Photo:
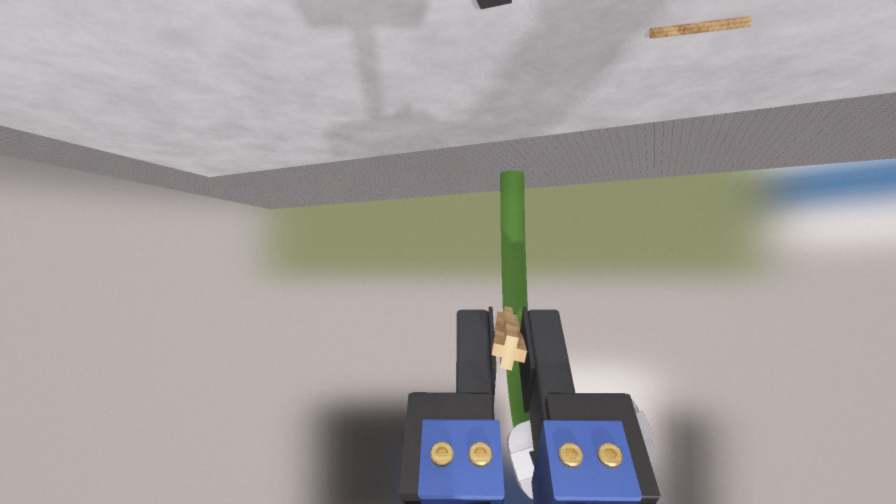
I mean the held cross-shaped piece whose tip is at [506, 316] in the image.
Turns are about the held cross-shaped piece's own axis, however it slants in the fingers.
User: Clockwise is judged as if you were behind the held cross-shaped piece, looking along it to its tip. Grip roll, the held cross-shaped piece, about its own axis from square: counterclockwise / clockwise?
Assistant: Clockwise
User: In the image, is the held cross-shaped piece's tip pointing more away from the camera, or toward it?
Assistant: Away
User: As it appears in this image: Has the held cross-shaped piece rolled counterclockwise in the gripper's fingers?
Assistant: No
